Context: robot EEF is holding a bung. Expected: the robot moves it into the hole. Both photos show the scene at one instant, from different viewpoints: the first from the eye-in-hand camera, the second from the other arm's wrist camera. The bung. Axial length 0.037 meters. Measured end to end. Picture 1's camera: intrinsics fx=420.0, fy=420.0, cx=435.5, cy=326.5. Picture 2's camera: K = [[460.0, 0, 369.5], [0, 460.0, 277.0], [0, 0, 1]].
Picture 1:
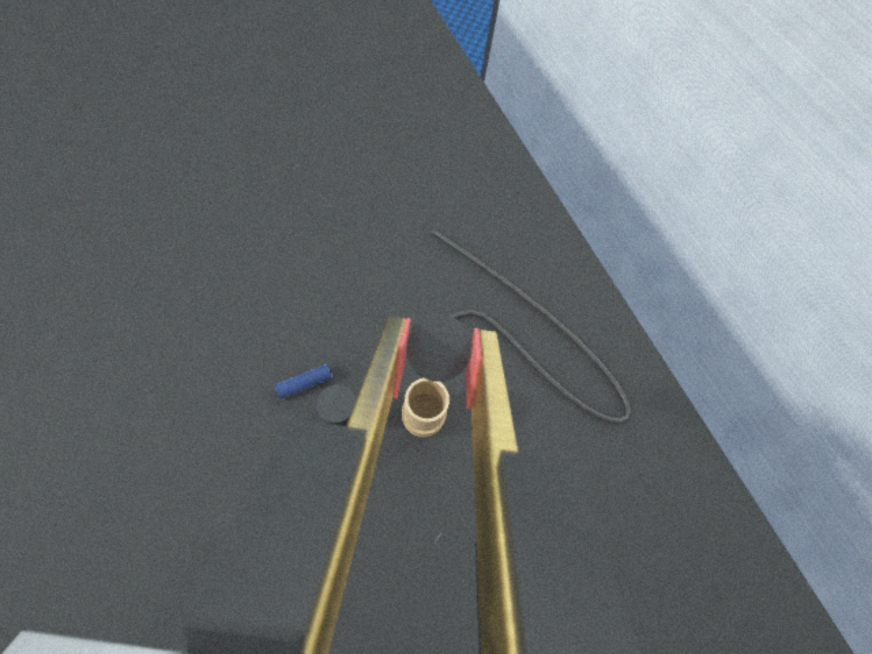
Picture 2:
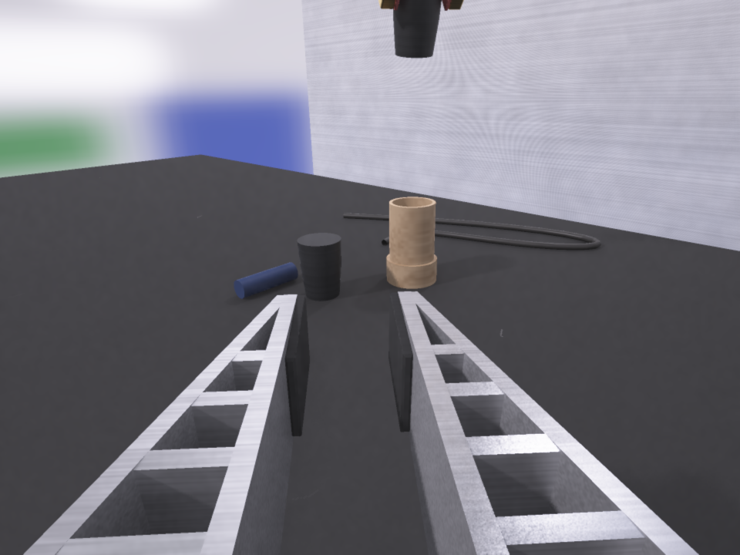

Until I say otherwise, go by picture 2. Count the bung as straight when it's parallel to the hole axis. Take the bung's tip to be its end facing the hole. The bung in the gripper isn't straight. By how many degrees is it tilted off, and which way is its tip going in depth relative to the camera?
12°, tip away from the camera
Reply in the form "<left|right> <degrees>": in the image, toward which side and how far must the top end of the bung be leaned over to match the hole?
left 3
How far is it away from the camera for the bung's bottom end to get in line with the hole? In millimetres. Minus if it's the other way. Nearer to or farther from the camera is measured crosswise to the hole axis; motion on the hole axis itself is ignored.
0
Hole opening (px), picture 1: (427, 399)
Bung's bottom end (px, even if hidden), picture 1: (436, 358)
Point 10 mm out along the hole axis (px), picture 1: (427, 395)
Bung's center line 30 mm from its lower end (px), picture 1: (438, 349)
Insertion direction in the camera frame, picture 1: [-0.07, 0.39, 0.92]
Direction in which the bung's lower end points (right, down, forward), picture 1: [-0.03, 0.20, 0.98]
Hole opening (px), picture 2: (412, 202)
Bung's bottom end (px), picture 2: (413, 54)
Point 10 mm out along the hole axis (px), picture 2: (412, 186)
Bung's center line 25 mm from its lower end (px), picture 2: (417, 3)
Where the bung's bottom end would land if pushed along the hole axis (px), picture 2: (412, 202)
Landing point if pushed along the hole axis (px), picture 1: (427, 399)
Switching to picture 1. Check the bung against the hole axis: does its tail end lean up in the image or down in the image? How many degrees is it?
Down, 12°
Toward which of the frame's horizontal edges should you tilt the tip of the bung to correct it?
Toward the bottom edge
